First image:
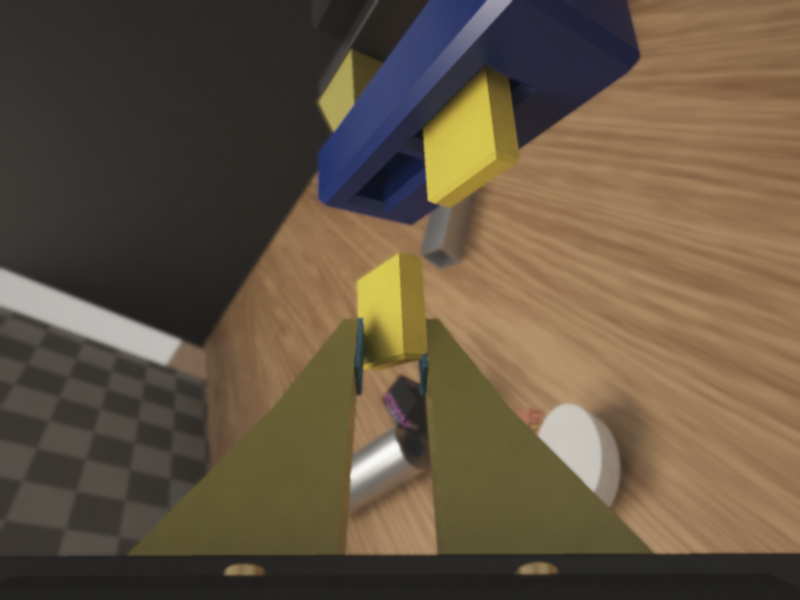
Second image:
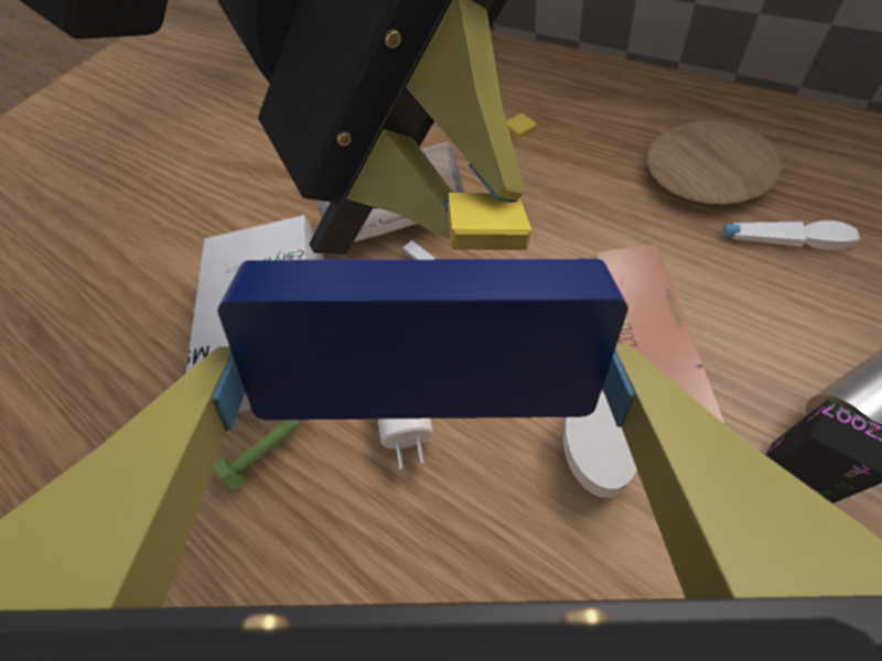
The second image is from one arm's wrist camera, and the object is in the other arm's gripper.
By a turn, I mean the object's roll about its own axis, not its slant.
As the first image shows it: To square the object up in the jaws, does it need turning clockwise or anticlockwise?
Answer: anticlockwise
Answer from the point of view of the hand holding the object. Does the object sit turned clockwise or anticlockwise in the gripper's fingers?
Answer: clockwise
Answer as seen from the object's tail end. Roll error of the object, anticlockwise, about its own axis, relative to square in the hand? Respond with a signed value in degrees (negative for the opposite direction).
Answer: -30.3
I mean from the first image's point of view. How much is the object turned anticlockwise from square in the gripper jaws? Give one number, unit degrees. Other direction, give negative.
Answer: -30.3
